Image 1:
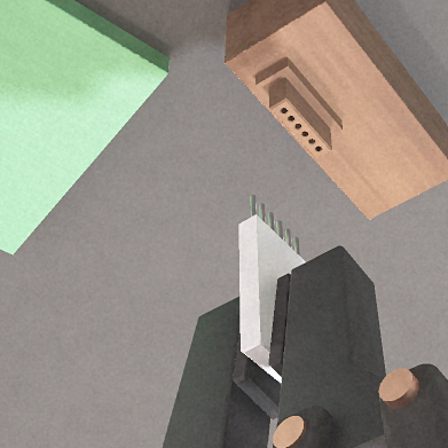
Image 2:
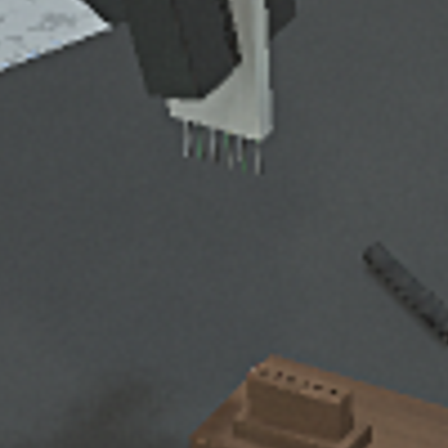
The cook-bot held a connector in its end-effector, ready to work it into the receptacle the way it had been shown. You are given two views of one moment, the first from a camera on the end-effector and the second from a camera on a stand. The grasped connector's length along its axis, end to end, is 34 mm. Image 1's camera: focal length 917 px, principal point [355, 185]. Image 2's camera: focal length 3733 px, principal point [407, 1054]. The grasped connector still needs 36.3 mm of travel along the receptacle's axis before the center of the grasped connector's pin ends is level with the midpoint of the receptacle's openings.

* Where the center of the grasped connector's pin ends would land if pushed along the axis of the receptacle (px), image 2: [240, 361]
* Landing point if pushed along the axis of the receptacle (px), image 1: [272, 94]
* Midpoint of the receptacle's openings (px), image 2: [298, 381]

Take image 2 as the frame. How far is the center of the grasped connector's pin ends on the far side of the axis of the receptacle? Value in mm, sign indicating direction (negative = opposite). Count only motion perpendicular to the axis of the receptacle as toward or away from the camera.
7

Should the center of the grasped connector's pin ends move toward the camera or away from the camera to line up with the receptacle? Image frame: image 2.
Toward
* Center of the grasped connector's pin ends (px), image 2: [223, 164]
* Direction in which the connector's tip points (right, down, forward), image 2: [0.03, 0.72, 0.69]
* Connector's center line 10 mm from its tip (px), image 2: [219, 105]

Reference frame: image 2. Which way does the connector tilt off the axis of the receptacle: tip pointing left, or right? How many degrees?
Left, 1 degree
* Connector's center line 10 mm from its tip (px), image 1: [277, 259]

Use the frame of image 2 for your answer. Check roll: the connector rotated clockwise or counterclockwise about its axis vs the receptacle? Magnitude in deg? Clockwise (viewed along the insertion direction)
0 degrees
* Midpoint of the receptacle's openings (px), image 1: [301, 130]
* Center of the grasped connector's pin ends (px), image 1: [275, 218]
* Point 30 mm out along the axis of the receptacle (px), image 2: [286, 219]

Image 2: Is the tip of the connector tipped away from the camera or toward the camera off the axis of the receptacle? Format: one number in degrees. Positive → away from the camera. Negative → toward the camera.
-1
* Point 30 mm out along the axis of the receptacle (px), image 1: [307, 230]

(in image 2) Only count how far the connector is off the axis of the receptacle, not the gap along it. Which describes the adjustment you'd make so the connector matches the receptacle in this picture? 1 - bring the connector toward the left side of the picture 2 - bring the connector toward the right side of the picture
2

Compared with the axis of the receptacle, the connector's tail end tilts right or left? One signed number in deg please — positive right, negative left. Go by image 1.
1
